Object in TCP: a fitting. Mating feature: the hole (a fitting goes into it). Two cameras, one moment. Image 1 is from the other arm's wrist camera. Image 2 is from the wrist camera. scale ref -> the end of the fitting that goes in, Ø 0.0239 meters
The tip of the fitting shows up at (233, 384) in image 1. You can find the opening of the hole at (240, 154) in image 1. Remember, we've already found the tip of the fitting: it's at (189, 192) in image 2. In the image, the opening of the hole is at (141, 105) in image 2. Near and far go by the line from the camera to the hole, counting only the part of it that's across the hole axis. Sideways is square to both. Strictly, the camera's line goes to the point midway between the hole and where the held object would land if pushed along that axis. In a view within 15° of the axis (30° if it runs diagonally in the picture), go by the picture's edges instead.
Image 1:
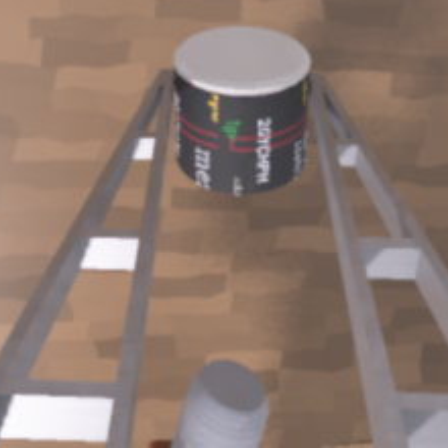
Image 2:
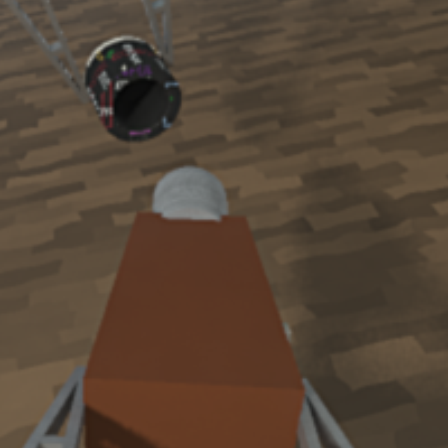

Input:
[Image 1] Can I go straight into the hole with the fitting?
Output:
Not yet. Tilt the fitting's rear end 16 deg right and 11 deg away from the camera, pivoting on its leading end. Move the fitting 0.13 cm right and 0.72 cm away from the camera. Then guide it straight in.
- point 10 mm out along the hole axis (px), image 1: (240, 185)
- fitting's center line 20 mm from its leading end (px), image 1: (214, 444)
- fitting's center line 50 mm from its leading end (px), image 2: (190, 285)
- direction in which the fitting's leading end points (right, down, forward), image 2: [0.05, -0.52, 0.85]
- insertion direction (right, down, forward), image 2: [-0.27, -0.57, 0.78]
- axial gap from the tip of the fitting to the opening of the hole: 7.26 cm
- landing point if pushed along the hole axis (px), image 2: (132, 93)
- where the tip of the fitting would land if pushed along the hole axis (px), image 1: (235, 169)
